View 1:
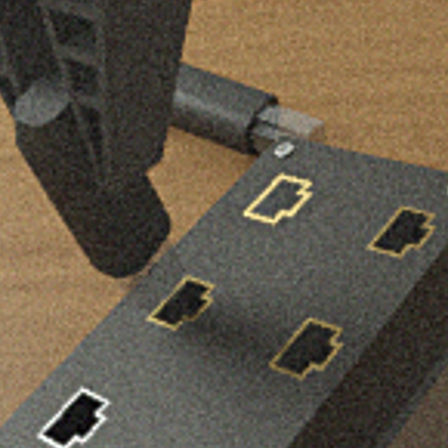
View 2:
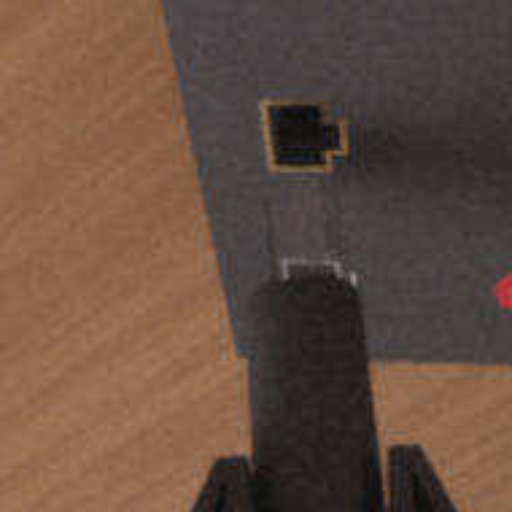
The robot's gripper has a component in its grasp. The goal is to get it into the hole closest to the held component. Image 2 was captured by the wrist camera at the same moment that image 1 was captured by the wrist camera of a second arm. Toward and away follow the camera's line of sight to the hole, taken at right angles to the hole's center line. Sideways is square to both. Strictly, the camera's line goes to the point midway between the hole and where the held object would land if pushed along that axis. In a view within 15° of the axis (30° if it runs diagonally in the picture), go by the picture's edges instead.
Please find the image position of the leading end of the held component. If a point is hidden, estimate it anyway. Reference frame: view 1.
(158, 287)
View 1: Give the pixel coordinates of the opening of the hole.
(181, 302)
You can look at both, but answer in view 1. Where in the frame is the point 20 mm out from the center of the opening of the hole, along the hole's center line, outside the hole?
(145, 231)
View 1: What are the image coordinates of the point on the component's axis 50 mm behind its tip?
(59, 117)
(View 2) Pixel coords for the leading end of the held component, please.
(294, 198)
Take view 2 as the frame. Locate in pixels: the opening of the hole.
(297, 137)
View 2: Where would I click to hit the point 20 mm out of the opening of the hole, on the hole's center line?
(283, 265)
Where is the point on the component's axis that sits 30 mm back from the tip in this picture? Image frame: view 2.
(314, 434)
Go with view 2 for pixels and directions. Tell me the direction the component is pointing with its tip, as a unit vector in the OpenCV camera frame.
[-0.09, -0.79, 0.61]
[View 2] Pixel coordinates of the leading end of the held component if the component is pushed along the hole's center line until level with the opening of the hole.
(299, 153)
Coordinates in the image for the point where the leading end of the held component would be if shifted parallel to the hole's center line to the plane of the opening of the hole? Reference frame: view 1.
(171, 313)
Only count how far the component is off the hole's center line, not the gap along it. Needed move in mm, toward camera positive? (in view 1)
-2 mm
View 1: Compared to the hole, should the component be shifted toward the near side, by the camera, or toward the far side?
Toward the far side, 2 mm.
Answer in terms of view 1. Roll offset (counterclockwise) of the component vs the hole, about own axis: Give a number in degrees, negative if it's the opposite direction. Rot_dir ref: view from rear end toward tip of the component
0
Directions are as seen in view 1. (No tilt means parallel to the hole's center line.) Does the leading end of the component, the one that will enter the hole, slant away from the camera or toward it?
away
